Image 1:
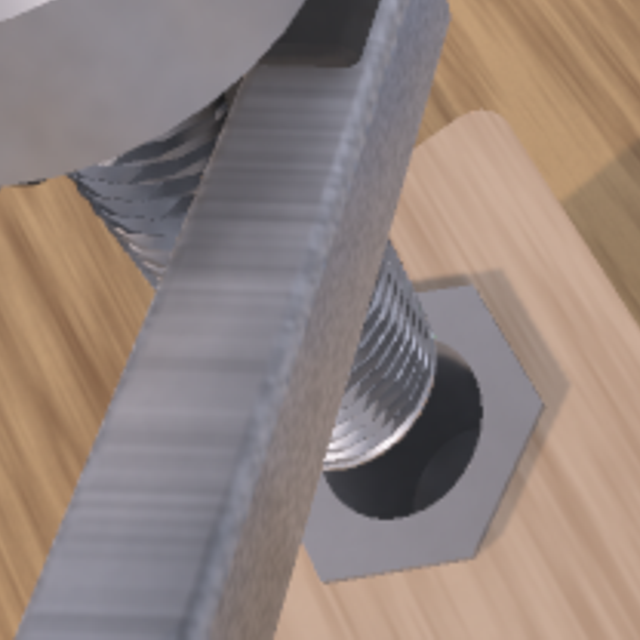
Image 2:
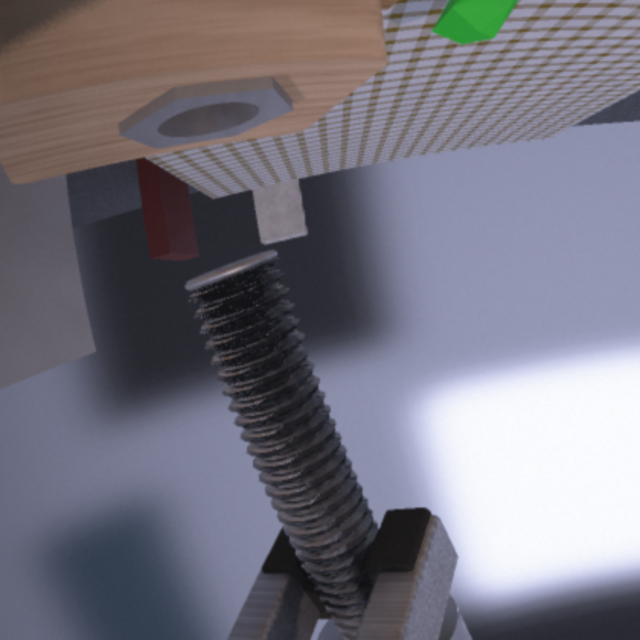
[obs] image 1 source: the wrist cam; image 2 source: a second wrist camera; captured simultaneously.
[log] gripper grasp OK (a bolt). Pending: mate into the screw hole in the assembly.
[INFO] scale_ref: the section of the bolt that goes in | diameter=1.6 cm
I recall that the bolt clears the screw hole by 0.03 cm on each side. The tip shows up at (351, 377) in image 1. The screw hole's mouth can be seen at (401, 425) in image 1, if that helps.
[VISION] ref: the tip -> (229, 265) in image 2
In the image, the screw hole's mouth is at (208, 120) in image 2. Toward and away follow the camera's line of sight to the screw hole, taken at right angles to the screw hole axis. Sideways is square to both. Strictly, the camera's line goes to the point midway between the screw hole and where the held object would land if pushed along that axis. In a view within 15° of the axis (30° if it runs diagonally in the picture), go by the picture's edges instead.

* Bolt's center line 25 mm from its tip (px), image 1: (281, 263)
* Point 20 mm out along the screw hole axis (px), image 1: (358, 384)
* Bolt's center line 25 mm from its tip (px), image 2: (282, 414)
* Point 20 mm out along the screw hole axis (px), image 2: (226, 246)
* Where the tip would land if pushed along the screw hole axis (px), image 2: (208, 120)
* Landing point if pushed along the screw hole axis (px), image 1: (401, 425)
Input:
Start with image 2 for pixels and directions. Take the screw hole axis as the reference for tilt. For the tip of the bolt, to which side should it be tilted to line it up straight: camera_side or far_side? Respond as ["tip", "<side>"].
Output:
["tip", "far_side"]
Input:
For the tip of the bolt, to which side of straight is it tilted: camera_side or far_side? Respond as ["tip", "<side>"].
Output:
["tip", "camera_side"]
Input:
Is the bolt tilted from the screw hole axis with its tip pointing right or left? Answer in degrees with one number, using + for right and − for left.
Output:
-7
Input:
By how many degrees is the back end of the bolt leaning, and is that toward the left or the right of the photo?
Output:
7°, toward the right.
